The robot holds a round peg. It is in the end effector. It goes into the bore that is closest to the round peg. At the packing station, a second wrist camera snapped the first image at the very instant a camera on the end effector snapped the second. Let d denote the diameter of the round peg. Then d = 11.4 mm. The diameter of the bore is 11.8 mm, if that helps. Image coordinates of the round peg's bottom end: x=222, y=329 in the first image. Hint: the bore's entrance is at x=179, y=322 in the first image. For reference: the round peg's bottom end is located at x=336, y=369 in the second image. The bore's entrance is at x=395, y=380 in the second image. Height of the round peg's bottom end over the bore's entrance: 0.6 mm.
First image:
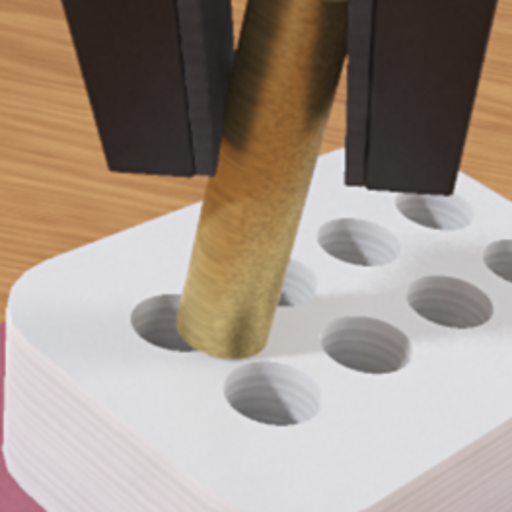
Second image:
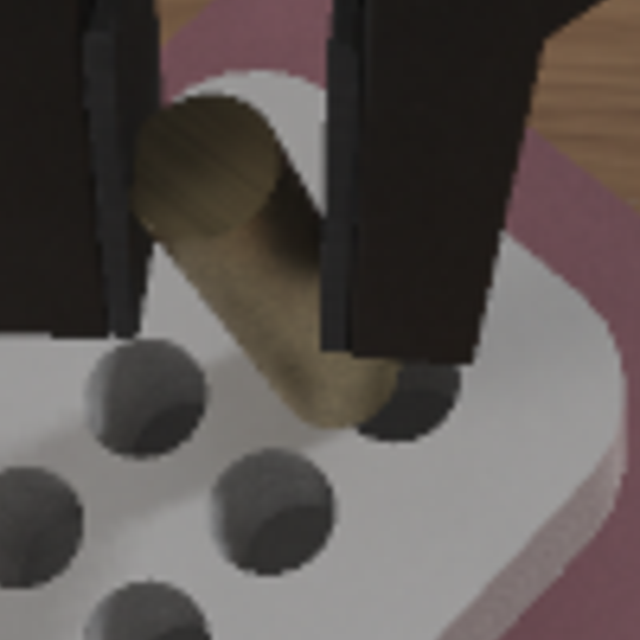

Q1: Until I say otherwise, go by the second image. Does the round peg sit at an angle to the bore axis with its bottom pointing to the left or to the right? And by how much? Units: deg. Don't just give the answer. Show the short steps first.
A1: Bottom at x=336, y=369
30 mm back along its center line: x=255, y=247
If it were straight, that would be at x=285, y=244
The difference has a component of 29.3 px to the left
At about 13.03 px/mm, that's 29.3 / 13.03 = 2.2 mm
Its back end leans asin(2.2 / 30) = 4° that way, so its bottom points to the right
Answer: 4 degrees right
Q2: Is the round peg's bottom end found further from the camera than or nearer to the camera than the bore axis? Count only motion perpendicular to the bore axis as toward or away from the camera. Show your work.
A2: The second image: bottom at x=336, y=369, bore at x=395, y=380
The first image: bottom at x=222, y=329, bore at x=179, y=322
Let g be the gap along the axis, d the offset away from the second image's camera, and s the offset to the right in the second image
s ≈ -4.6 mm
In the second image it looks 2.6 mm out along the axis: 0.33 g + 0.94 d + 0.04 s = 2.6
In the first image it looks -0.2 mm out along the axis: 0.81 g - 0.56 d - 0.19 s = -0.2
Solving: g = 0.6 mm, d = 2.8 mm
Answer: further
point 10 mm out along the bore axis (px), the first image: x=187, y=253
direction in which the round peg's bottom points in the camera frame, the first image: [-0.24, 0.75, 0.62]
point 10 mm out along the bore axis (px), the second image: x=383, y=344
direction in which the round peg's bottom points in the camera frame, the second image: [0.23, 0.17, 0.96]
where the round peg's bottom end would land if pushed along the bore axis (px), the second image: x=337, y=371
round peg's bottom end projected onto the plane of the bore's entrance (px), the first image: x=221, y=333
